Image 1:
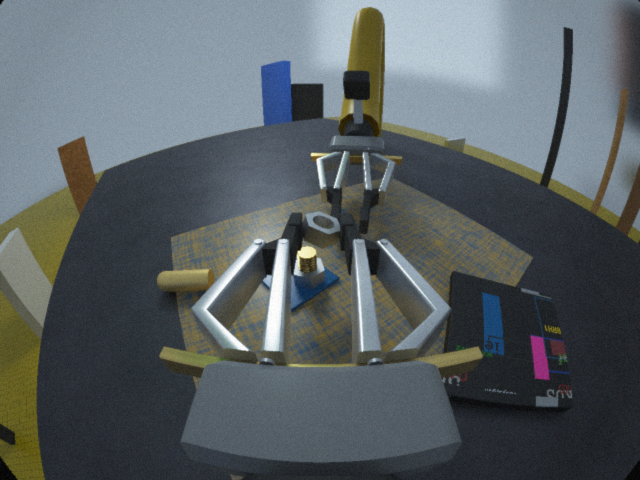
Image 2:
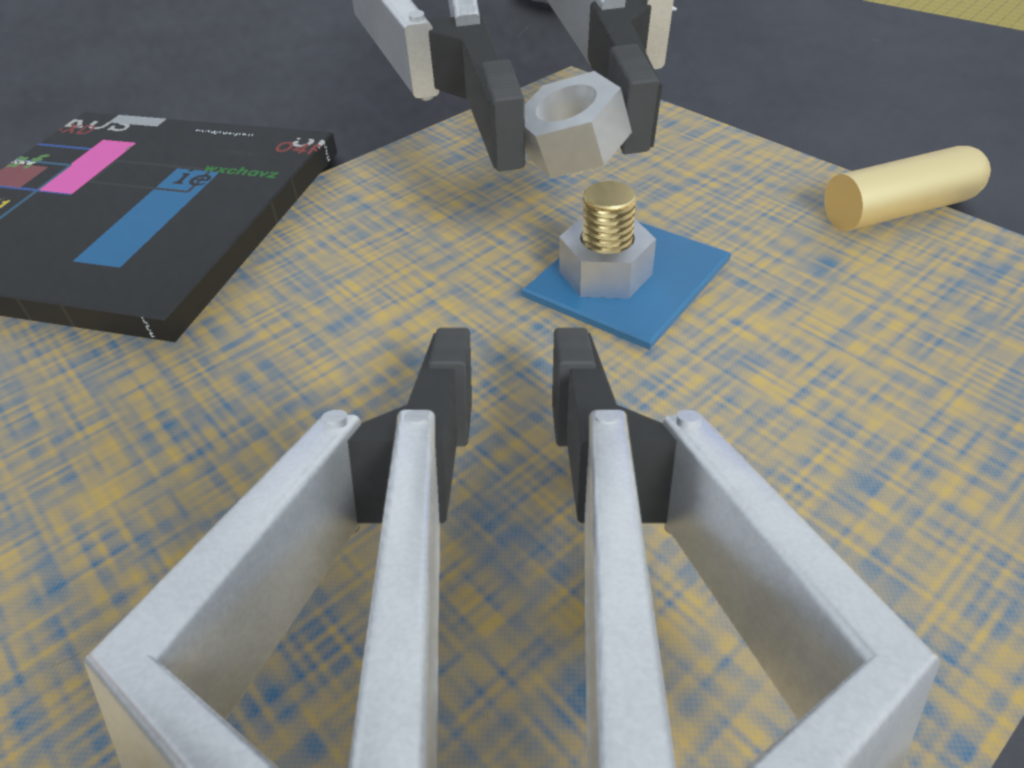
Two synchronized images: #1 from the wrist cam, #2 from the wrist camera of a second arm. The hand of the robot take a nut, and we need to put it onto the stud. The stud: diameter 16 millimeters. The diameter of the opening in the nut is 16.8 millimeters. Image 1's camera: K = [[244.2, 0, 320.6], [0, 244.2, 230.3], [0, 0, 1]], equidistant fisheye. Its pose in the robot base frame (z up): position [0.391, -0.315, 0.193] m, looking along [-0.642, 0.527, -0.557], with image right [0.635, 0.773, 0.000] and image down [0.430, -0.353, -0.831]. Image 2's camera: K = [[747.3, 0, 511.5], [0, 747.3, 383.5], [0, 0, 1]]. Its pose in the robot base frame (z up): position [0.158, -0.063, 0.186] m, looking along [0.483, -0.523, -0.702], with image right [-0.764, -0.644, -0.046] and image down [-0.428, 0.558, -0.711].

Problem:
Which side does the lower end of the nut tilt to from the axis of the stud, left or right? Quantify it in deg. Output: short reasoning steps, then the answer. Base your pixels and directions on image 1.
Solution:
Lower end at x=318, y=236
10 mm back along its center line: x=322, y=225
If it were straight, that would be at x=318, y=225
The difference has a component of 4.0 px right
At about 1.35 px/mm, that's 4.0 / 1.35 = 3.0 mm
Its top leans asin(3.0 / 10) = 17° that way, so its lower end points left
=> 17° left
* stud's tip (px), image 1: x=307, y=252
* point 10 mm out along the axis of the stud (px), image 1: x=306, y=242
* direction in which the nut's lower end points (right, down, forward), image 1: [-0.29, 0.80, 0.53]
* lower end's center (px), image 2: x=579, y=146
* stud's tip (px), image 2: x=609, y=193
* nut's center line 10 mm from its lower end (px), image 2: x=569, y=114
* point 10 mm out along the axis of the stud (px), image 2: x=611, y=162
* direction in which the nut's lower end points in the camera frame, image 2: [0.33, 0.63, 0.70]
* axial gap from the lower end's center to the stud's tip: 15.8 mm
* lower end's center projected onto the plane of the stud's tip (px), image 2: x=578, y=196
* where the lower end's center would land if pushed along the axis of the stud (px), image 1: x=318, y=252
